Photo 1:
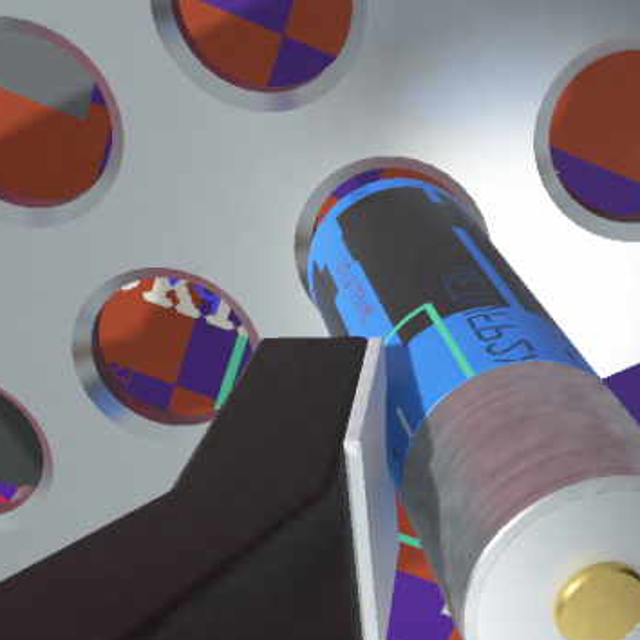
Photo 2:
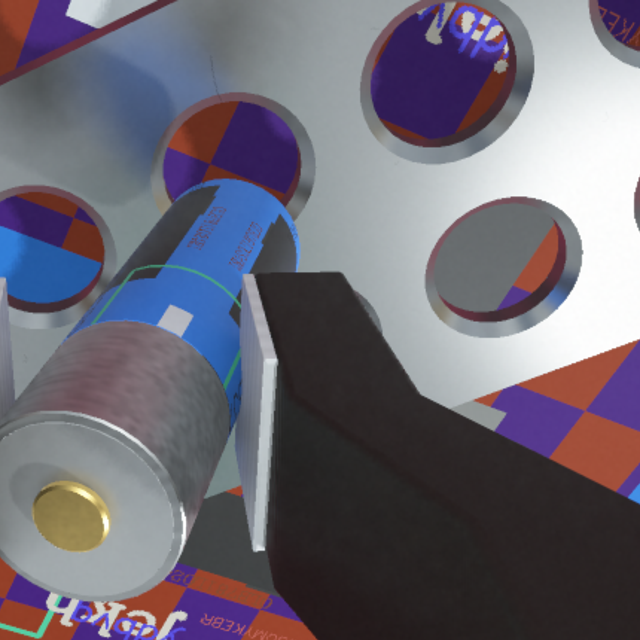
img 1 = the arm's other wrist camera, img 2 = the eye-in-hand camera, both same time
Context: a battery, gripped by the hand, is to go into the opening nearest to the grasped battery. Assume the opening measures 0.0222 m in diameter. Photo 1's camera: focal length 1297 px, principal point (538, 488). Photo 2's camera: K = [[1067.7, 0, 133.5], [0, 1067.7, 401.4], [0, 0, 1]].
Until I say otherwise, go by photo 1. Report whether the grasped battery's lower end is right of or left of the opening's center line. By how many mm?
Right, 0.6 mm

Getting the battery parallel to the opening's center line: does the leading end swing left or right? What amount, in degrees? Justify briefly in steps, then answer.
Leading end at (395, 264)
50 mm back along its center line: (519, 469)
If it were straight, that would be at (346, 450)
The difference has a component of 173.5 px right
At about 11.67 px/mm, that's 173.5 / 11.67 = 14.9 mm
Its back end leans asin(14.9 / 50) = 17° that way, so its leading end points left
So: Right, 17°

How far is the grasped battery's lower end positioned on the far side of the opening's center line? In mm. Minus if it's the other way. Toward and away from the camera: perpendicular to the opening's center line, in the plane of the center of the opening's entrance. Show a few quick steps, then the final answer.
Photo 1: leading end at (395, 264), opening at (393, 255)
Photo 2: leading end at (228, 248), opening at (233, 174)
Let g be the gap along the axis, d the offset away from photo 1's camera, and s the offset to the right in photo 1
s ≈ 0.6 mm
In photo 1 it looks 0.9 mm out along the axis: 0.32 g + 0.95 d = 0.9
In photo 2 it looks 10.0 mm out along the axis: 0.37 g - 0.77 d - 0.52 s = 10.0
Solving: g = 17.5 mm, d = -5.0 mm
So: -5.0
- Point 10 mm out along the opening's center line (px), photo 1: (386, 279)
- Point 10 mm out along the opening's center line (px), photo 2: (239, 198)
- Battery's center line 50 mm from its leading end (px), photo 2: (134, 409)
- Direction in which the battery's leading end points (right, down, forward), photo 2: [0.28, -0.47, 0.84]
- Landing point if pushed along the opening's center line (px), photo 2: (219, 201)
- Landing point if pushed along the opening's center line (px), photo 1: (407, 221)

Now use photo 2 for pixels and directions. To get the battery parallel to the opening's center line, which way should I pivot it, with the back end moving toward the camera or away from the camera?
Away

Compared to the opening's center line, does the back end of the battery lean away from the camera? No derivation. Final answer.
No
